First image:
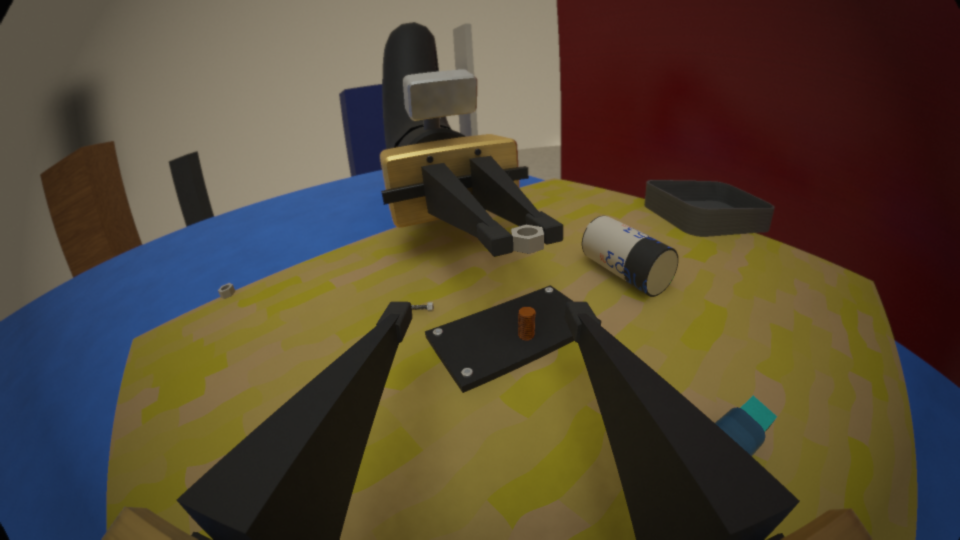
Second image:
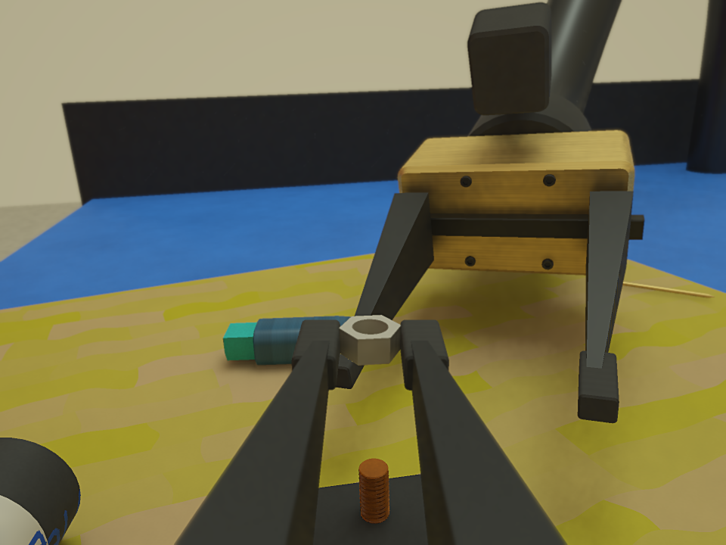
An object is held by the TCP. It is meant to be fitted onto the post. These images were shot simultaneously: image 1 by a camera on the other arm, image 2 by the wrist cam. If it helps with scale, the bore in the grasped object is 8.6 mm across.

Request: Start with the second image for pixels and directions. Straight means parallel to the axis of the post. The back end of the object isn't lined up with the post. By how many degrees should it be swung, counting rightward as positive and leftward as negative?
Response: -2°

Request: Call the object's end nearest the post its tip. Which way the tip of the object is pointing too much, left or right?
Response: It points too much to the left.
